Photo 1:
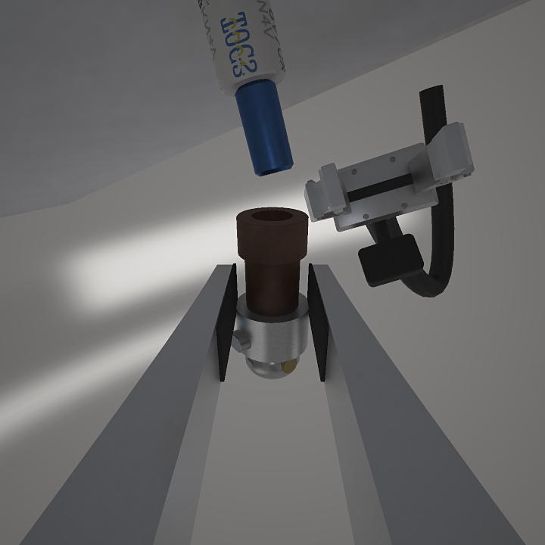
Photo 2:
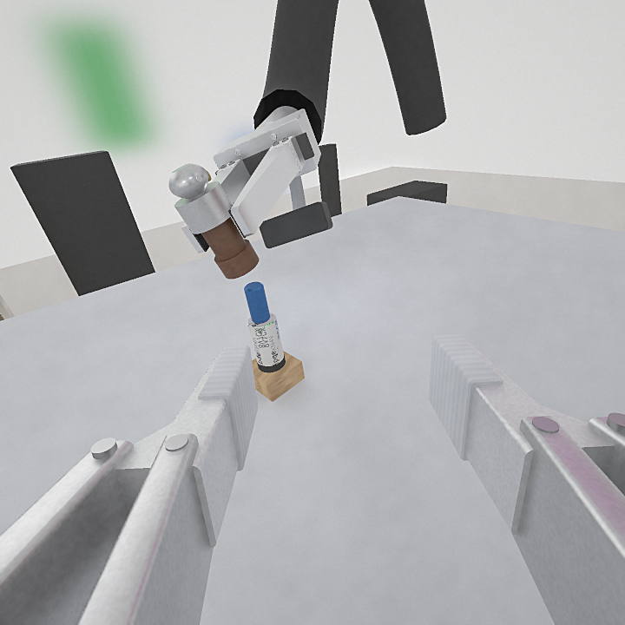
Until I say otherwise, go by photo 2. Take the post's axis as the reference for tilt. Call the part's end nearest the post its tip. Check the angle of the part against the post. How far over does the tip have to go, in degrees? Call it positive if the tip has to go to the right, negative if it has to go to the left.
-17°
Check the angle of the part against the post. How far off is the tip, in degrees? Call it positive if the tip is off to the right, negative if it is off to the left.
+17°
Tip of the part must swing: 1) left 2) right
1
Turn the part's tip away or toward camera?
toward
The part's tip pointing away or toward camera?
away
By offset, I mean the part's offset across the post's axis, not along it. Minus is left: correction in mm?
4.1 mm
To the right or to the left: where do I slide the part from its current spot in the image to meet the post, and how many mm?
To the right, 4.1 mm
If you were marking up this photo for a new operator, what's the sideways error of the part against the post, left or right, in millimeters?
Left, 4.1 mm
